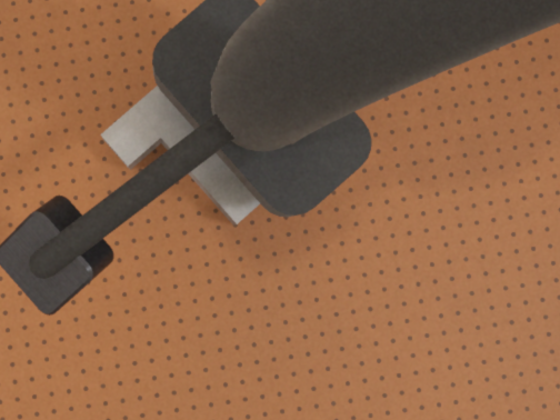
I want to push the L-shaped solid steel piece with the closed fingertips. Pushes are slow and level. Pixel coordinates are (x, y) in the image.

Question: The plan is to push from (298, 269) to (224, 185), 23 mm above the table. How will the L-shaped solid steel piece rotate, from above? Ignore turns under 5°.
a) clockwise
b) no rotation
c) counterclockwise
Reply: b
